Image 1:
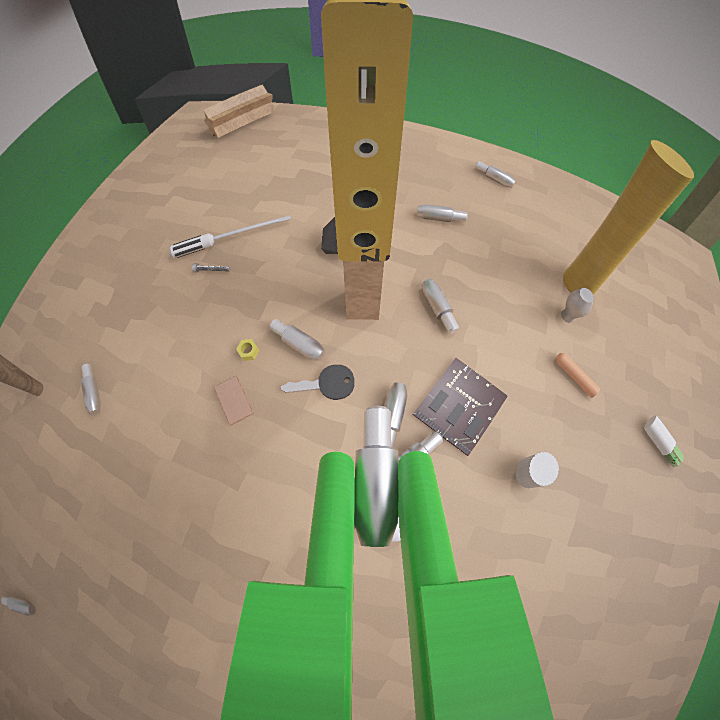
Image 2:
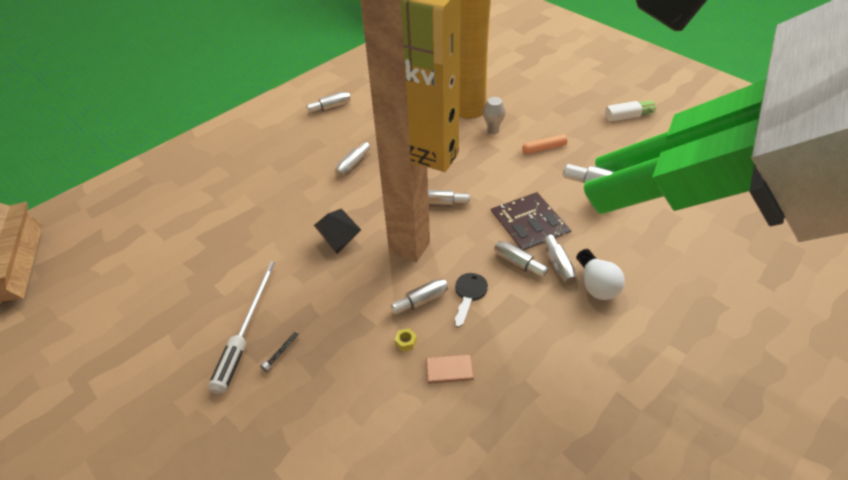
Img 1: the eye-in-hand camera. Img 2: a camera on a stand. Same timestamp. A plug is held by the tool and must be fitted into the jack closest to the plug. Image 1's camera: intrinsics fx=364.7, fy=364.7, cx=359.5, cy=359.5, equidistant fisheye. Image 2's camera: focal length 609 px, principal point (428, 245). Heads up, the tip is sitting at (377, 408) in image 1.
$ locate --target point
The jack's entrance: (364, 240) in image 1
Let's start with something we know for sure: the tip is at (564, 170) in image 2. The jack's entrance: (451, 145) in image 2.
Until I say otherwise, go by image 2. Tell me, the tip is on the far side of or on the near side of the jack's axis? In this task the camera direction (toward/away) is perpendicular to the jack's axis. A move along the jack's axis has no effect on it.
Far side
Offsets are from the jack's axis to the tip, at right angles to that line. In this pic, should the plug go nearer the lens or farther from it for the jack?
Nearer
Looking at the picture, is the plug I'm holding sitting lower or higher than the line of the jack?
higher
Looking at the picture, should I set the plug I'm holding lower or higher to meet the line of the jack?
lower
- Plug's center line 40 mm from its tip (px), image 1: (375, 536)
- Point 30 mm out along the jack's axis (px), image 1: (364, 301)
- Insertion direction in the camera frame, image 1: [0.01, -0.92, 0.39]
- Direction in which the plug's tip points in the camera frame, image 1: [0.03, -0.91, 0.41]
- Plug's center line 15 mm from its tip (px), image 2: (589, 177)
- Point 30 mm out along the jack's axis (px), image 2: (496, 158)
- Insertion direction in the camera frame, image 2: [-0.90, -0.31, 0.31]
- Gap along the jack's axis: 70.4 mm
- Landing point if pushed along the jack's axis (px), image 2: (454, 139)
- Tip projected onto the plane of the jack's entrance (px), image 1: (375, 237)
